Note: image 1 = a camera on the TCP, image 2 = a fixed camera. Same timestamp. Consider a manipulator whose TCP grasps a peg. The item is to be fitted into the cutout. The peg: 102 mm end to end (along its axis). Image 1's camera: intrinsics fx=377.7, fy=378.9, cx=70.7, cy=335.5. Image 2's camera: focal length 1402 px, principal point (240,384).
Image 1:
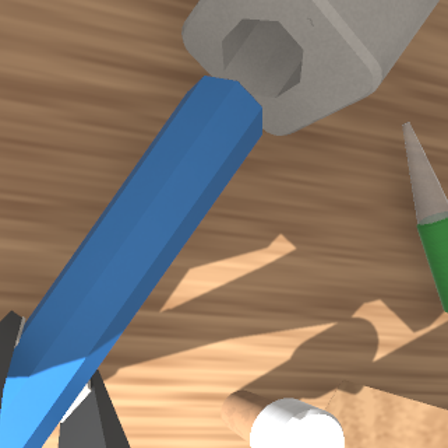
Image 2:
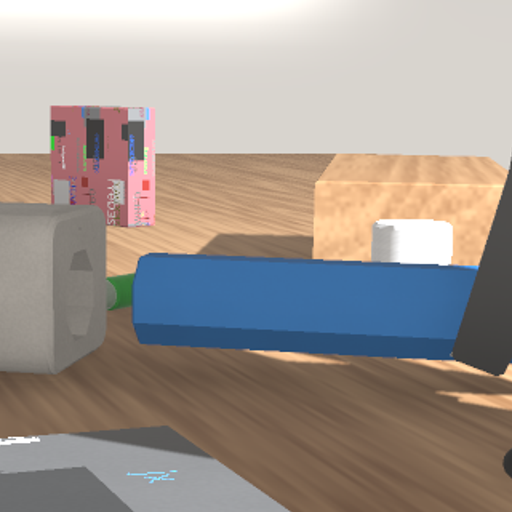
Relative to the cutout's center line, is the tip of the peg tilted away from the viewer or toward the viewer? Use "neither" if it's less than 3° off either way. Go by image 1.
neither
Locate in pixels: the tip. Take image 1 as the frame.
(225,111)
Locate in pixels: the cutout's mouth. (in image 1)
(260,61)
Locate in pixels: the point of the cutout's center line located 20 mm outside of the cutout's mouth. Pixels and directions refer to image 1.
(215,125)
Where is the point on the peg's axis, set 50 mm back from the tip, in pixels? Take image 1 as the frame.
(113,270)
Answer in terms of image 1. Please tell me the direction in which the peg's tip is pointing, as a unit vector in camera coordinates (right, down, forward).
[0.58, -0.82, -0.01]
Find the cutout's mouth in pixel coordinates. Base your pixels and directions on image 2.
(80,294)
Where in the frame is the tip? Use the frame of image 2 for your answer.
(143,297)
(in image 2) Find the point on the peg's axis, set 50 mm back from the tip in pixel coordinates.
(352,307)
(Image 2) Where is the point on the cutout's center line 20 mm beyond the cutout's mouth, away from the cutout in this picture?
(160,298)
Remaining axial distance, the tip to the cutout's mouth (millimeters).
15.6 mm
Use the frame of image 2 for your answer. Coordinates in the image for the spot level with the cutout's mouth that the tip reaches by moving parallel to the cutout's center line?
(80,294)
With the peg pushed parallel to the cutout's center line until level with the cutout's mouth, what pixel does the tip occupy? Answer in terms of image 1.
(260,61)
